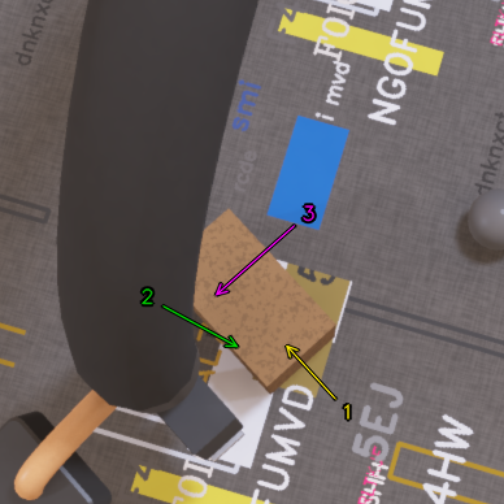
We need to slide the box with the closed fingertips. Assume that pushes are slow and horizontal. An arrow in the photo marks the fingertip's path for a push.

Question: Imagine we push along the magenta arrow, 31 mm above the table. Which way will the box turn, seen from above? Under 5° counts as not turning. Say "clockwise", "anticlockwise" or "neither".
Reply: anticlockwise
